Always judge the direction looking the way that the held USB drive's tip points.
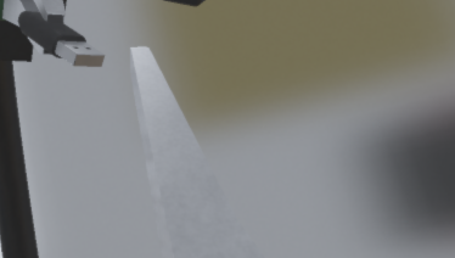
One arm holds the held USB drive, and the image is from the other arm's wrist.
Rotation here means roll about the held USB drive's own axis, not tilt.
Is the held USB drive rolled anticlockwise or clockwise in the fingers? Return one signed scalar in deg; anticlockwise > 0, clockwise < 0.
+8
